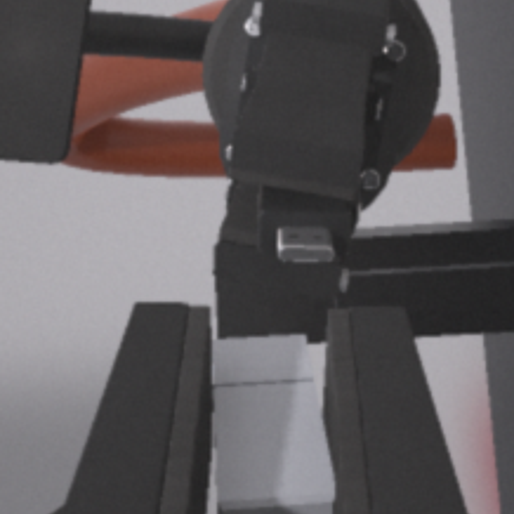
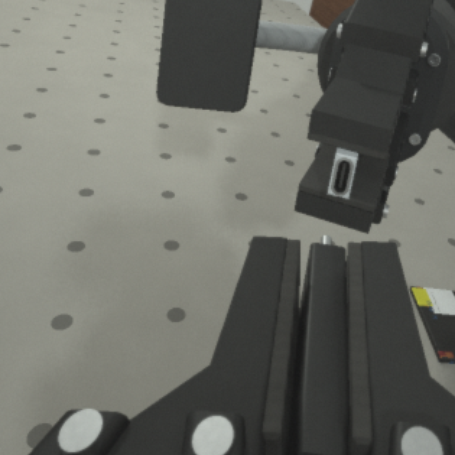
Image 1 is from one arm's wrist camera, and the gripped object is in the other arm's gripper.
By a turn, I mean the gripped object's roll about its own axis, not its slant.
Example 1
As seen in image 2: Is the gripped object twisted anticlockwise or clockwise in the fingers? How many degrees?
7 degrees clockwise
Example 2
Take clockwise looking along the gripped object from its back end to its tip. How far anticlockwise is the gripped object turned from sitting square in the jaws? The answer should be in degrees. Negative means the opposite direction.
-7
